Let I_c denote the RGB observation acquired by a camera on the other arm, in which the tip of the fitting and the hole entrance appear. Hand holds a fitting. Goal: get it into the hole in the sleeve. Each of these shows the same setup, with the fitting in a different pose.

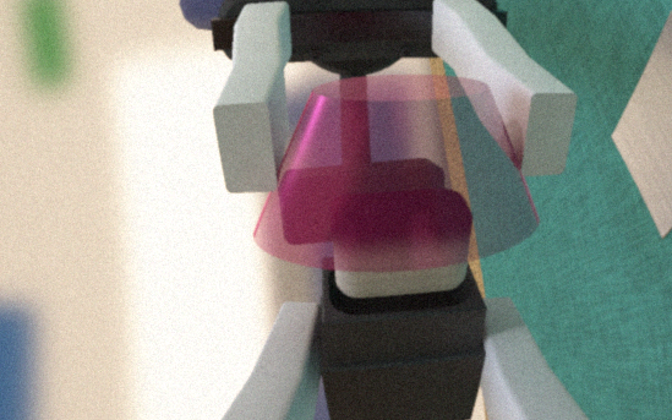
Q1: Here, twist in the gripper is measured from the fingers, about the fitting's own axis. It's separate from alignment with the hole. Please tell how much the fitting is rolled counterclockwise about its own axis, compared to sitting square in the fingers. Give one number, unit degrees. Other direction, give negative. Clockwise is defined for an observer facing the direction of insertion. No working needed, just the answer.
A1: 0
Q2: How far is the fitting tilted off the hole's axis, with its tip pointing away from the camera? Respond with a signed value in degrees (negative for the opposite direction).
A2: 0
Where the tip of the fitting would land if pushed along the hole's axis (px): (399, 281)

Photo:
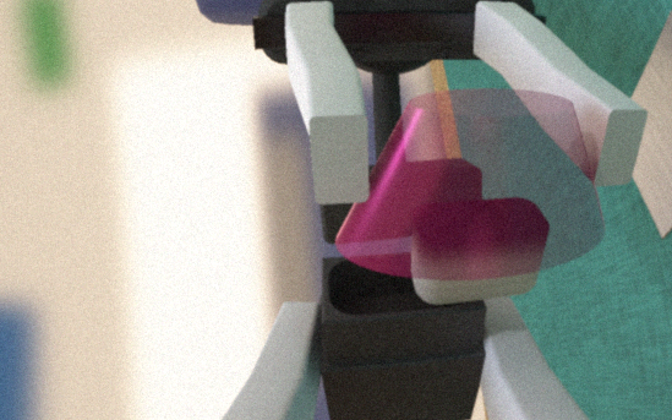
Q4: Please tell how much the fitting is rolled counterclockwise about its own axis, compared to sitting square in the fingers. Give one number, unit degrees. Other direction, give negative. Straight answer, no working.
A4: 0
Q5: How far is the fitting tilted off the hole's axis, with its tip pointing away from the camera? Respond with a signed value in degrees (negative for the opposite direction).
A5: 0
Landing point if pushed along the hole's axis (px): (473, 279)

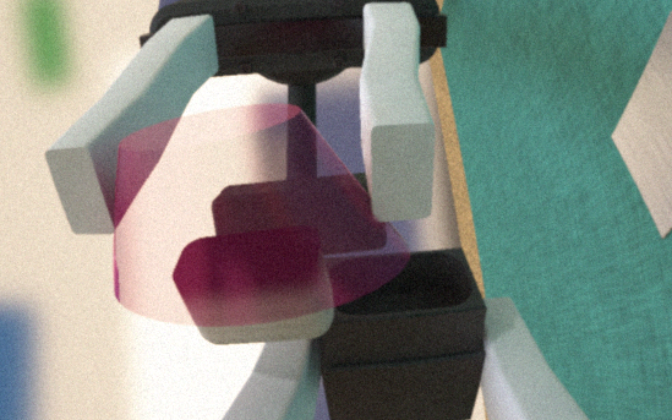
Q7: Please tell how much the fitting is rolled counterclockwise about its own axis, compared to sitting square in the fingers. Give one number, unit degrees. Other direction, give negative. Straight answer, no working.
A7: -1
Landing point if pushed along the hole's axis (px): (268, 322)

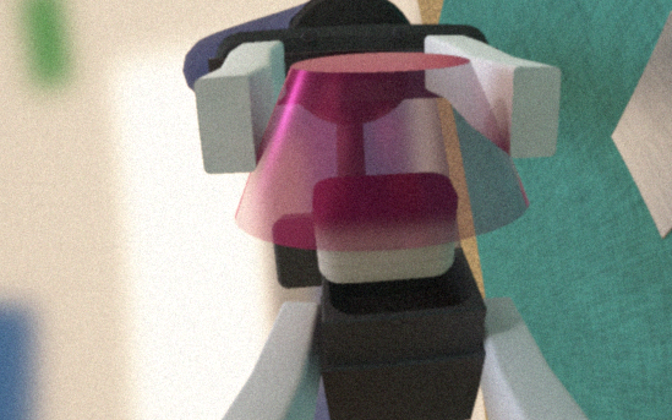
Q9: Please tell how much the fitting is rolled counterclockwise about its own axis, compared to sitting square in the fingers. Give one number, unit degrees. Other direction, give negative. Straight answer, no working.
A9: -1
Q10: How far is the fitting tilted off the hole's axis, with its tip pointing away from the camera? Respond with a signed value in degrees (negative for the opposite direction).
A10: -2
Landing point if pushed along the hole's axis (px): (385, 283)

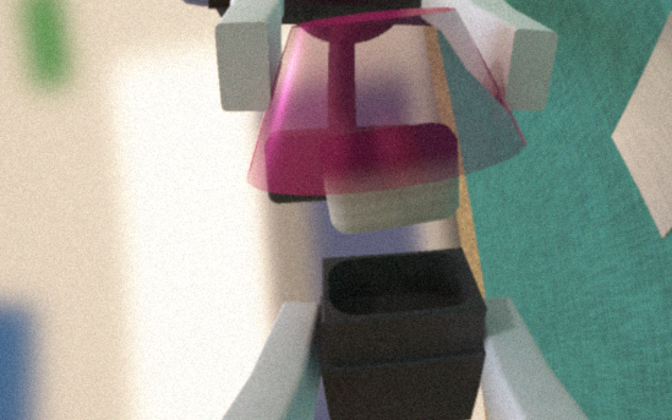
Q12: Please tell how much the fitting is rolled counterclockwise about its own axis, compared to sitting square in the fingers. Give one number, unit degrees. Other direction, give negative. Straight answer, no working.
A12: 0
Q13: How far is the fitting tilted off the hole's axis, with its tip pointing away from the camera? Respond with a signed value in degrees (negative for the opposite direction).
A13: -2
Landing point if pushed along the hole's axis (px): (393, 258)

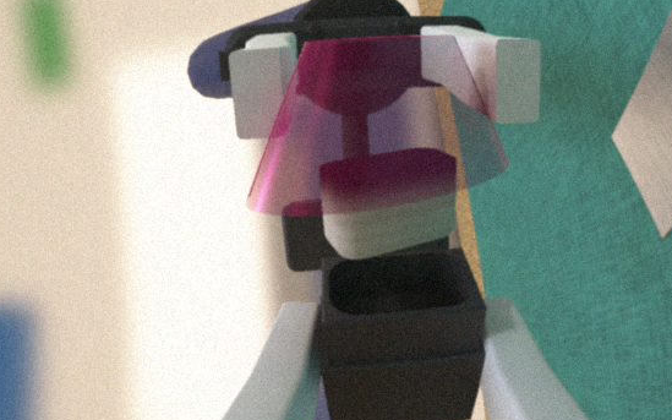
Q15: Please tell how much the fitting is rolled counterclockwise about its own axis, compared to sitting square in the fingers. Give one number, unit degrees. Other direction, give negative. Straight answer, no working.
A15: 19
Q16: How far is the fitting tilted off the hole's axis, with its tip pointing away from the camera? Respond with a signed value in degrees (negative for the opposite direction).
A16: -11
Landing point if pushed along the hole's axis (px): (391, 268)

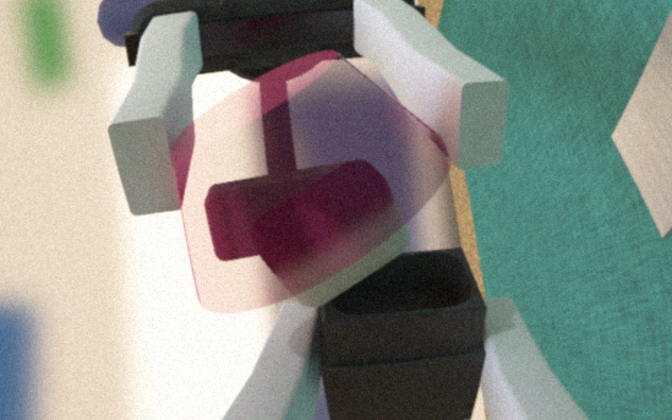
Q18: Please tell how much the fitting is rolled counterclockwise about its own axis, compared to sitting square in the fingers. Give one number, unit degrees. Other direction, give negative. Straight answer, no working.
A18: 12
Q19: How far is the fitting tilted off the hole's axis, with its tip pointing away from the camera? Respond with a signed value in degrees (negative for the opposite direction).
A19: 11
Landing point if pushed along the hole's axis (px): (349, 282)
